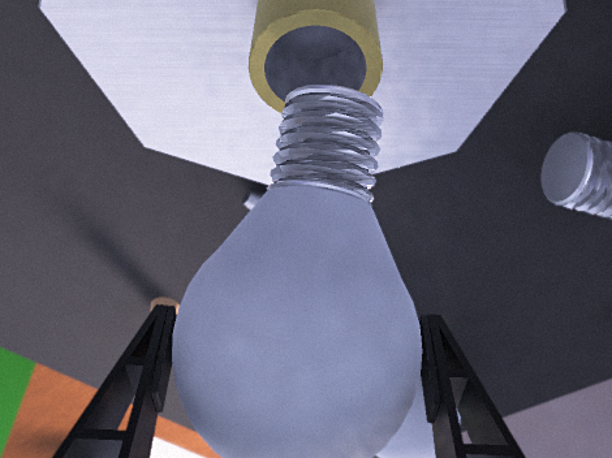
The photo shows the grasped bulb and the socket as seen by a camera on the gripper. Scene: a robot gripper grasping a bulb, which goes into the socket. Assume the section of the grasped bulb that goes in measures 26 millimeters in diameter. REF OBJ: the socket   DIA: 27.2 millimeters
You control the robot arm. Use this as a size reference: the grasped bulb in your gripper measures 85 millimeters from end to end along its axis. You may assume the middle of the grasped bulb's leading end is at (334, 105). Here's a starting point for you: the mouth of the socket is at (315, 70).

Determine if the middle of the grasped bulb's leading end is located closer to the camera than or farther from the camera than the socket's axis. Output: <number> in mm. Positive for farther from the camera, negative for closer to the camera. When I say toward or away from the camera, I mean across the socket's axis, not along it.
3
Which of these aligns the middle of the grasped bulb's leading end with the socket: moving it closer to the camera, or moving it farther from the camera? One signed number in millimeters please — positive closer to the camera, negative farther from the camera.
3
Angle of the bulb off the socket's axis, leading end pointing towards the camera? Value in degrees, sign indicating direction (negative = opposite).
28
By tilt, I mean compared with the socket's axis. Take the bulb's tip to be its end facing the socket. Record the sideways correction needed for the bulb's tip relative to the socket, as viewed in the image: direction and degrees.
Left, 9°
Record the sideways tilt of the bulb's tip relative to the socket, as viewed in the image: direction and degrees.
Right, 9°
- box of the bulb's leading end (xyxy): [288, 84, 380, 124]
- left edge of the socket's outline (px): (264, 71)
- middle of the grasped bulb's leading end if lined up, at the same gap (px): (315, 97)
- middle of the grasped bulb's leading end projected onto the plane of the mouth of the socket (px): (333, 78)
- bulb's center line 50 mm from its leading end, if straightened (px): (339, 264)
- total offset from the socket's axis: 5 mm
